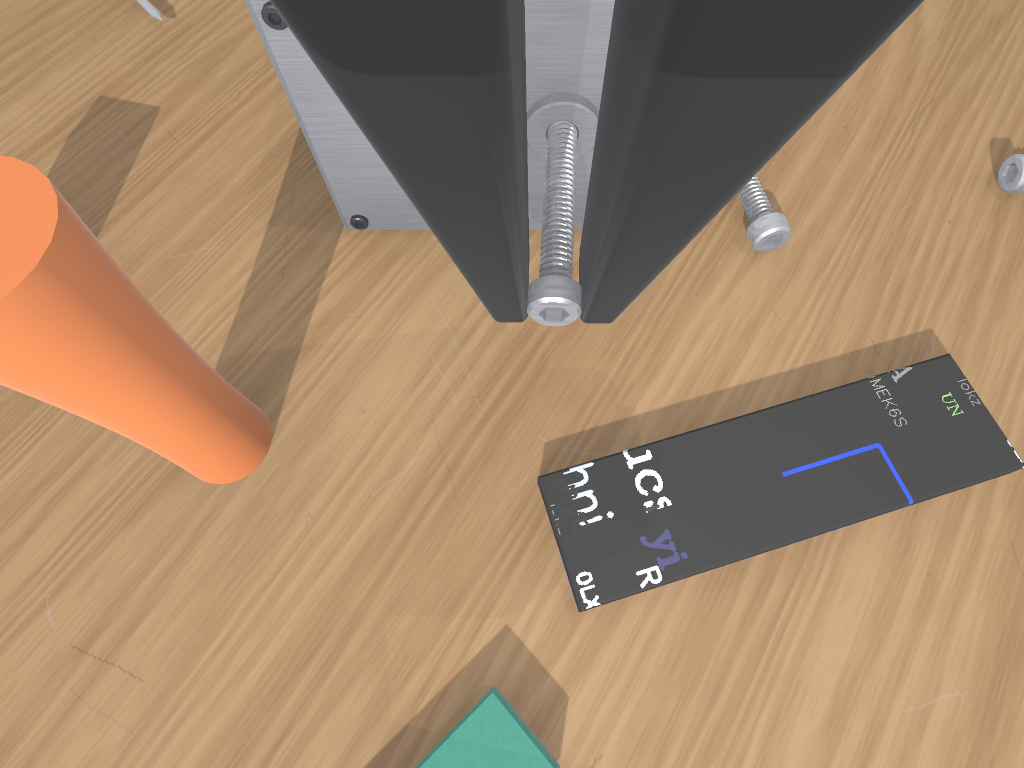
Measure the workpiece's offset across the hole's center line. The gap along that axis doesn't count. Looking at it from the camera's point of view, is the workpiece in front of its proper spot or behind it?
front

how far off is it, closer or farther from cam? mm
closer, 0.9 mm

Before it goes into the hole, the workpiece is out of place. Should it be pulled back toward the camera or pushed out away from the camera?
Pushed out

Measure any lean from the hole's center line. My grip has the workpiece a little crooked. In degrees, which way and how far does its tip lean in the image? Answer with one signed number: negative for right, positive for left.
-2°

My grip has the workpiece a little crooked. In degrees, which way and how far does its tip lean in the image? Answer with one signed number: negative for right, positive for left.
-2°

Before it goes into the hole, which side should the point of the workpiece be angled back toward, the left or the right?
It should be angled back toward the left.
